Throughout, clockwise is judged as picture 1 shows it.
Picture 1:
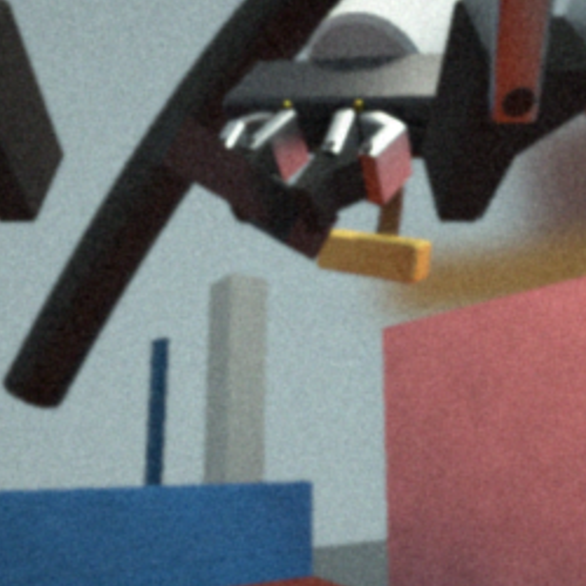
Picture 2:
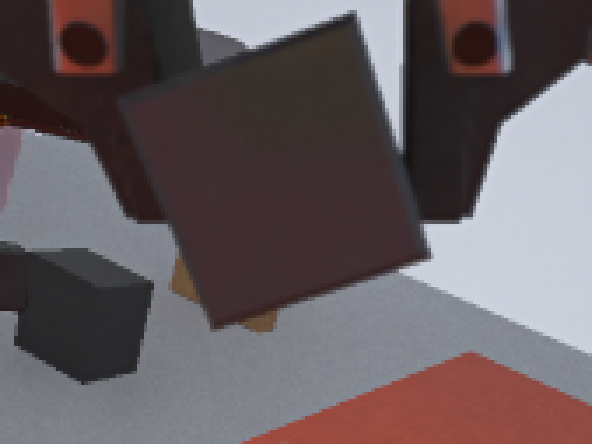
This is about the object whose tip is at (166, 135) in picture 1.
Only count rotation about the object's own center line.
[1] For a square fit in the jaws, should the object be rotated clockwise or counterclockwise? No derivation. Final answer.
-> counterclockwise
